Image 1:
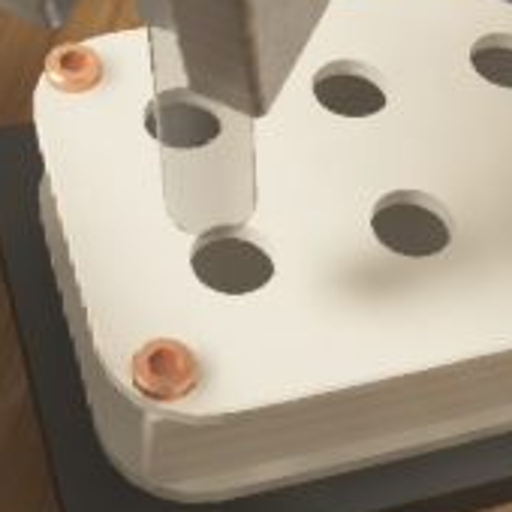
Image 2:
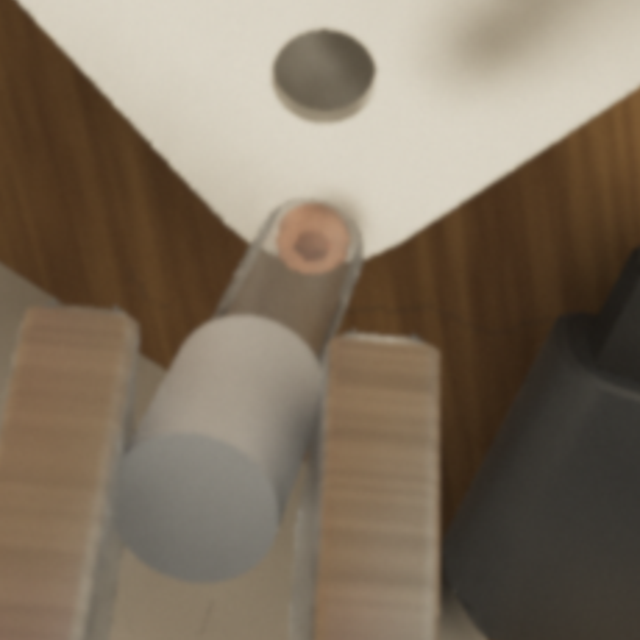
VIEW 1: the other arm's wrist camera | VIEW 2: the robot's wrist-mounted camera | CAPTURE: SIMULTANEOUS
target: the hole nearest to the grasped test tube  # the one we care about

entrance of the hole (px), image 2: [324, 76]
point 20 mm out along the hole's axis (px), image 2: [319, 195]
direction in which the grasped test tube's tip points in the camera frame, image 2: [0.12, -0.34, 0.93]
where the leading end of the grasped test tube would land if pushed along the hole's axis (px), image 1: [202, 306]
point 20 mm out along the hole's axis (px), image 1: [247, 129]
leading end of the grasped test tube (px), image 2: [312, 243]
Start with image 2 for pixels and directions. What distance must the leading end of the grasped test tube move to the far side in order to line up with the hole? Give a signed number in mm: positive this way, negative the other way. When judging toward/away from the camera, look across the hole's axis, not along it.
-7
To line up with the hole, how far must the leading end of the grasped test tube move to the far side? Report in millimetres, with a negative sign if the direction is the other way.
-7
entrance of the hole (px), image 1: [233, 258]
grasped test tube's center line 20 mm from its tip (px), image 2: [258, 363]
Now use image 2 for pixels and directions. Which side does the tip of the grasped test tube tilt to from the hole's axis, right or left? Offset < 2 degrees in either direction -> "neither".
right
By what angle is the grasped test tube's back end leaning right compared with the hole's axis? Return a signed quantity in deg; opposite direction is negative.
-9
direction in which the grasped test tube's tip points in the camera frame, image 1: [0.10, 0.79, 0.61]
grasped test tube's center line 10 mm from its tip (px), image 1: [205, 123]
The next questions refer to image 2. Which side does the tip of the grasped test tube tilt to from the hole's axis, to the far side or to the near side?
far side
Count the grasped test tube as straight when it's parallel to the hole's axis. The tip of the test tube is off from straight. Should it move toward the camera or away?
toward
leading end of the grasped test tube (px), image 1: [211, 209]
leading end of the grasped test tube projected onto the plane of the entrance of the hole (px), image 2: [317, 147]
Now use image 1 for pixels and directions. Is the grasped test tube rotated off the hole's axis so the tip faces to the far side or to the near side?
near side
